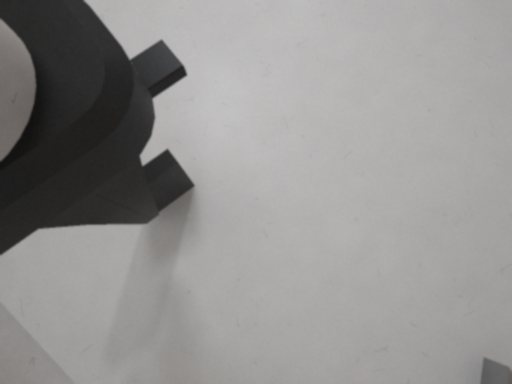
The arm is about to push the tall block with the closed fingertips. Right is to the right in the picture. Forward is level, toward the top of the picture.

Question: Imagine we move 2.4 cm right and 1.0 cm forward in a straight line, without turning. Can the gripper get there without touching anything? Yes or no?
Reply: Yes
